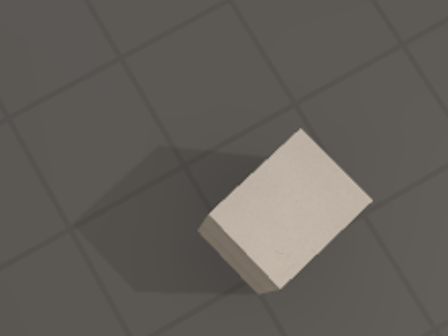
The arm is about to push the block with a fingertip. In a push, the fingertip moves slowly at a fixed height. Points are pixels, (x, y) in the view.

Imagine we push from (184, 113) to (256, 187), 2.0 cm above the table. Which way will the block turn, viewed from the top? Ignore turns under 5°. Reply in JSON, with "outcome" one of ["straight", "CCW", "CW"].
{"outcome": "straight"}
